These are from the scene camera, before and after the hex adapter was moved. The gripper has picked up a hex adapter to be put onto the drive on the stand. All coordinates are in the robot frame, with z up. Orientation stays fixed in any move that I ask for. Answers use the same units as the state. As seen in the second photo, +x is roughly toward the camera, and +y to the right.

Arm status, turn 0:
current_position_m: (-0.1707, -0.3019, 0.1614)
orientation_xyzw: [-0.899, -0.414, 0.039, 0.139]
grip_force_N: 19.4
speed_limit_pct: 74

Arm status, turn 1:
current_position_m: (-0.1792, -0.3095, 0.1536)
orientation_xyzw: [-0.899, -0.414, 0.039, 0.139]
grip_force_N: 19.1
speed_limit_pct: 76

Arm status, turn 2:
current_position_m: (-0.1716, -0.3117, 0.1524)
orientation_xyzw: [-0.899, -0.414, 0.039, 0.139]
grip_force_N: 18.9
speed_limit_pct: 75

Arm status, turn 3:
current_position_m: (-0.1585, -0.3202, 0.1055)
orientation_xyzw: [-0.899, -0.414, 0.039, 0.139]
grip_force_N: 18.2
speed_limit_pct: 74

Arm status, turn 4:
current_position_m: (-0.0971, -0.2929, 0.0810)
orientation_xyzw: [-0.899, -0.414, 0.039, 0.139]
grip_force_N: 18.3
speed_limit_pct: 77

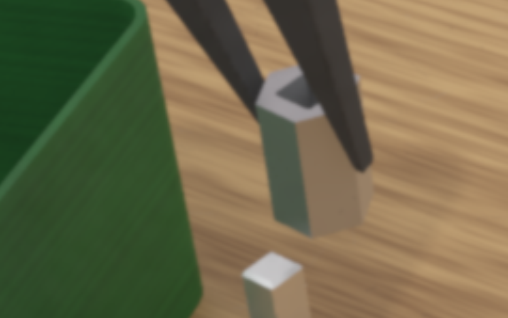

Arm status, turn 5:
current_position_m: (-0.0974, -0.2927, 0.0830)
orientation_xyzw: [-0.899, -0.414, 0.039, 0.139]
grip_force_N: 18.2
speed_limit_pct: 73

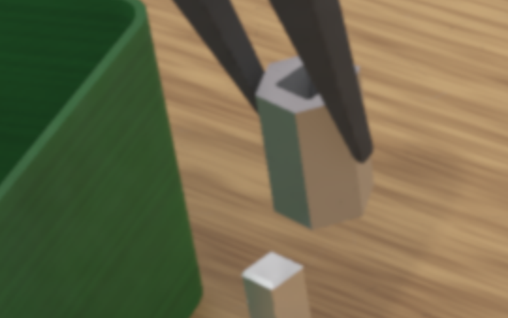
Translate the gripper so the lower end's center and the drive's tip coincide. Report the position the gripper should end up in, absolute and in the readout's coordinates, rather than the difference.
(-0.0908, -0.3051, 0.0715)

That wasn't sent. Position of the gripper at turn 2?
(-0.1716, -0.3117, 0.1524)

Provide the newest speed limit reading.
73%
